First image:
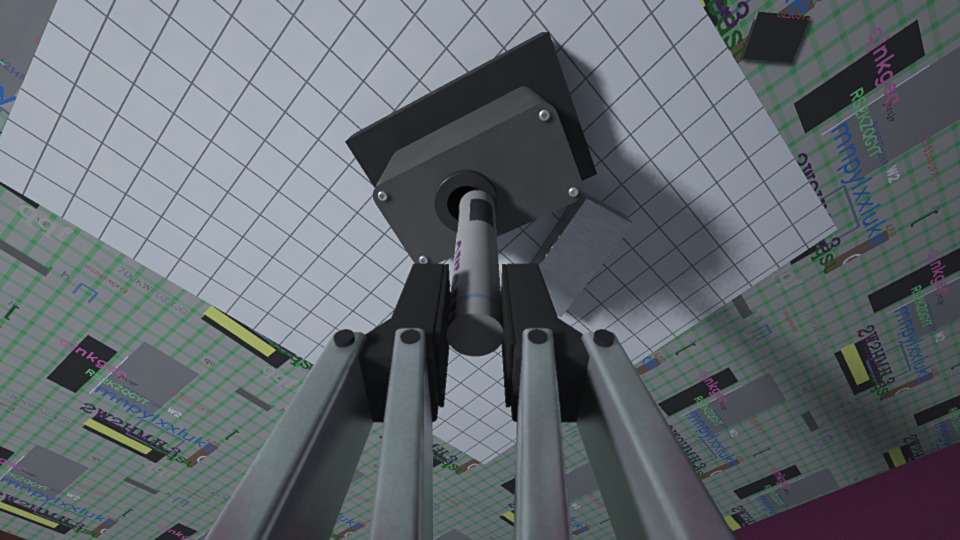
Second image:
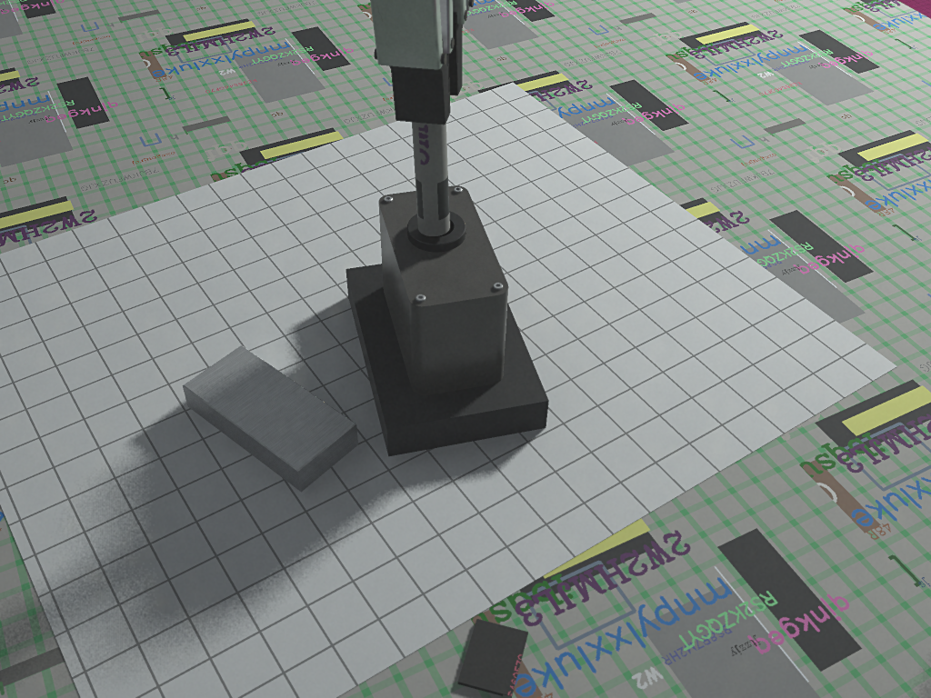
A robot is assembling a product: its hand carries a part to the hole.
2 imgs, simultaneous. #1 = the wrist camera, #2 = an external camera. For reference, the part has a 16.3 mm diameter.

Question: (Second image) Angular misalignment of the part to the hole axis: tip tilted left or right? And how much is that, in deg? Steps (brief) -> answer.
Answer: Tip at (434, 227)
50 mm back along its center line: (429, 140)
If it were straight, that would be at (433, 143)
The difference has a component of 3.5 px left
At about 2.1 px/mm, that's 3.5 / 2.1 = 1.7 mm
Its tail end leans asin(1.7 / 50) = 2° that way, so its tip points right
=> Right, 2 degrees
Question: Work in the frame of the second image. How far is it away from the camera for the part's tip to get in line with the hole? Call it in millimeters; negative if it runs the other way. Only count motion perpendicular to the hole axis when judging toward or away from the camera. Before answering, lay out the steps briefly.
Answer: The second image: tip at (434, 227), hole at (436, 226)
The first image: tip at (477, 206), hole at (466, 204)
Let g be the gap along the axis, d the offset away from the second image's camera, and s the offset to the right in the second image
s ≈ -1.3 mm
In the second image it looks -0.6 mm out along the axis: 0.79 g + 0.61 d = -0.6
In the first image it looks 5.0 mm across the axis (right is positive): -0.98 d - 0.22 s = 5.0
Solving: g = 3.0 mm, d = -4.8 mm
=> 4.8
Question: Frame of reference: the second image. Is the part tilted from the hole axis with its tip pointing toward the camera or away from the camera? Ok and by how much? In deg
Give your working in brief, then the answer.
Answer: If it were straight, the part would be seen about 52° from end-on
It's seen about 55° from end-on
Its tail end leans 55 - 52 = 3° away from the camera, so its tip points toward the camera
=> Toward, 3 degrees
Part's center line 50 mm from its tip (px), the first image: (476, 263)
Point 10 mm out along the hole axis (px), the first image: (466, 212)
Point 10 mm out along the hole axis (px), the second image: (436, 210)
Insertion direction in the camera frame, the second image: [-0.02, 0.71, 0.70]
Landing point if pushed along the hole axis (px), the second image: (434, 231)
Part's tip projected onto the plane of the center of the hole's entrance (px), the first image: (476, 204)
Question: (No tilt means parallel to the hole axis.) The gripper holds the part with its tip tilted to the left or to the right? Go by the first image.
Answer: The tip is tilted to the right.
